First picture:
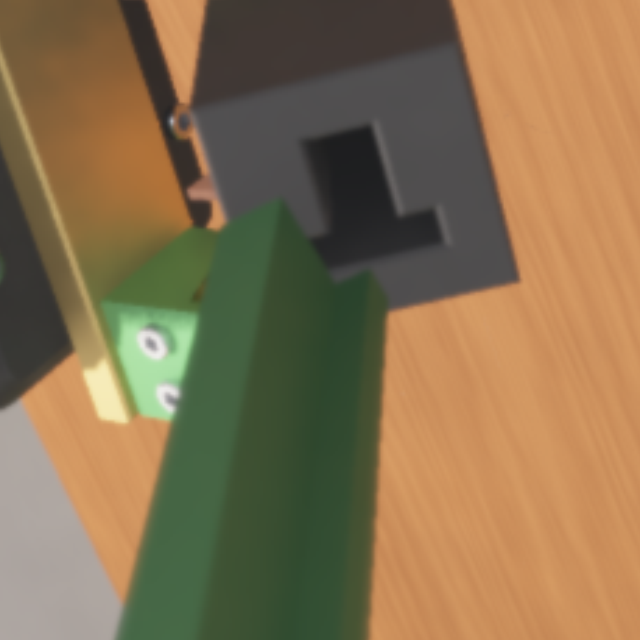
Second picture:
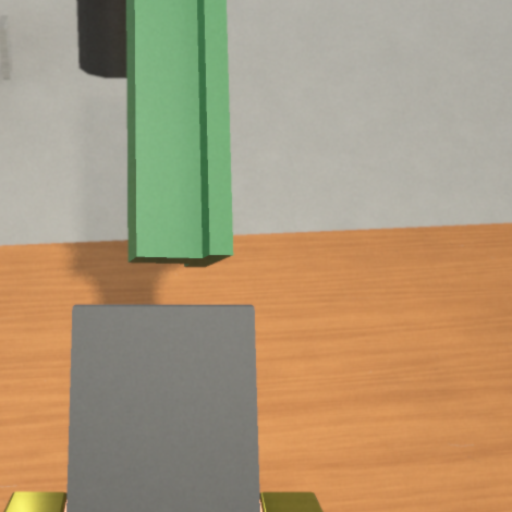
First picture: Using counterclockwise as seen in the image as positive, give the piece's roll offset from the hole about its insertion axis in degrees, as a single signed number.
14
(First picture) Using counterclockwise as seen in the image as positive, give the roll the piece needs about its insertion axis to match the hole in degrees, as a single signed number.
-14
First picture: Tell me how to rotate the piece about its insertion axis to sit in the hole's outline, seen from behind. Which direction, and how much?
Clockwise, 14 degrees
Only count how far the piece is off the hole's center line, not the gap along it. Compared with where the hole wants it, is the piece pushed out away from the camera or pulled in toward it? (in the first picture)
Pushed out
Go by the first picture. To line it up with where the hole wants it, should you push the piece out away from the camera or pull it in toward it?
Pull in
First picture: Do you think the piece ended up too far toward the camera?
No
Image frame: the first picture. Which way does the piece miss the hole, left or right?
left
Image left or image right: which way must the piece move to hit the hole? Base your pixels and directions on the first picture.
Image right
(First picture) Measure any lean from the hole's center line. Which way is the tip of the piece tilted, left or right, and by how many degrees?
Right, 4 degrees
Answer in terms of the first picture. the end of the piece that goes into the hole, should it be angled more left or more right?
left
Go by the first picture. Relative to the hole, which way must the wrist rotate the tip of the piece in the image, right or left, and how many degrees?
Left, 4 degrees
